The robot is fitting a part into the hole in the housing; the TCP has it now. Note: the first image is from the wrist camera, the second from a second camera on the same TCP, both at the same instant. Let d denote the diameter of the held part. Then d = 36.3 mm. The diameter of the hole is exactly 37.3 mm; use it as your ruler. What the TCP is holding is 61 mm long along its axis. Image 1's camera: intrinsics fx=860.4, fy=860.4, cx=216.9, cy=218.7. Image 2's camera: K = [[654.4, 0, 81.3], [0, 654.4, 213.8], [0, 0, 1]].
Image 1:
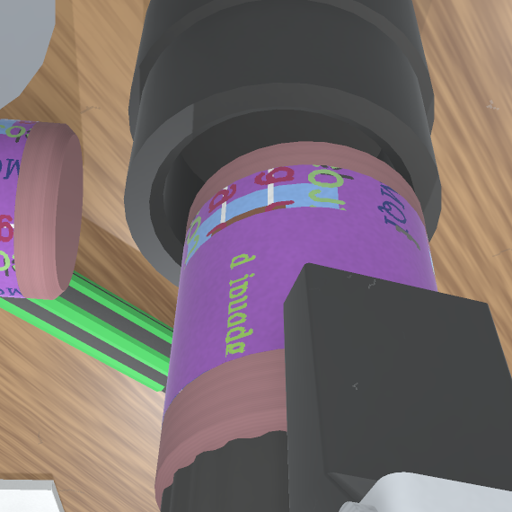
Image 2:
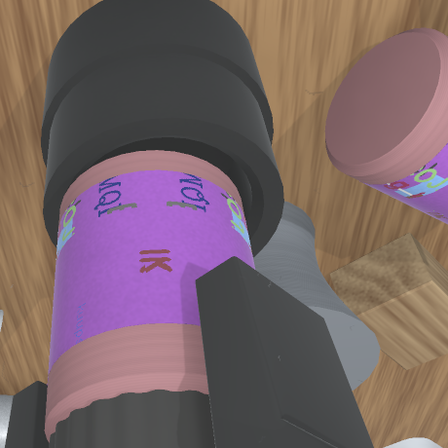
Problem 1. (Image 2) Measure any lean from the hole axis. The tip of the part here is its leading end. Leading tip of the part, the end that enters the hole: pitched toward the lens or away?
Toward the lens

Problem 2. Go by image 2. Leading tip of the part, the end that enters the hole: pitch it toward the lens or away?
Away

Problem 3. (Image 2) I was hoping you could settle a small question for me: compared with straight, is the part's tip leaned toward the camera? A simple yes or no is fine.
Yes

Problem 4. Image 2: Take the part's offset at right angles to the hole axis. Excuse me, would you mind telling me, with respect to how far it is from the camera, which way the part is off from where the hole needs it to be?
Too near the camera

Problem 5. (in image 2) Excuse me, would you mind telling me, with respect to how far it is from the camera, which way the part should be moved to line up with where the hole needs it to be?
Farther from the camera

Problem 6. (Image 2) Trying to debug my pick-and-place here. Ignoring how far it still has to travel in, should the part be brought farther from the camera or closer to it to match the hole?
Farther

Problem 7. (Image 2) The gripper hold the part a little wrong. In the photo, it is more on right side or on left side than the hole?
Left side
